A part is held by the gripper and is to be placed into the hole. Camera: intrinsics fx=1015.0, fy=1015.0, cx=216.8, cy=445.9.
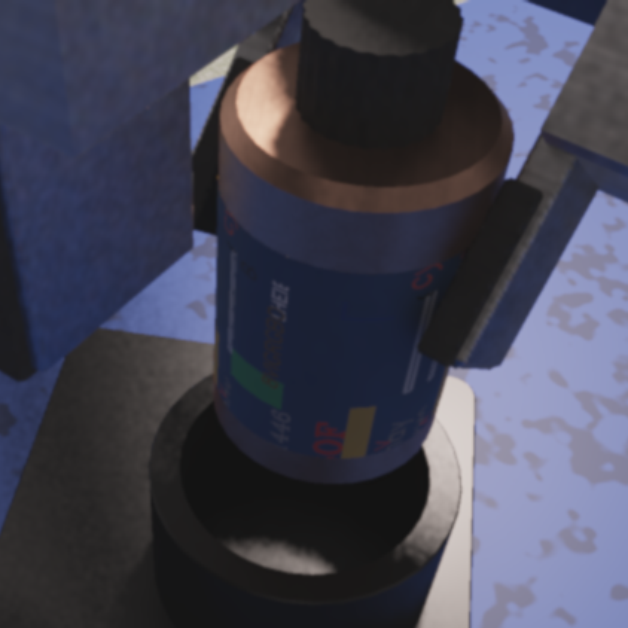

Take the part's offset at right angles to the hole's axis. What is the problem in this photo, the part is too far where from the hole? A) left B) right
B

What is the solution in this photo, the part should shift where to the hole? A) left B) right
A

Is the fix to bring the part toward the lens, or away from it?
Away from the lens, 0.9 mm.

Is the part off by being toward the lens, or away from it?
Toward the lens, 0.9 mm.
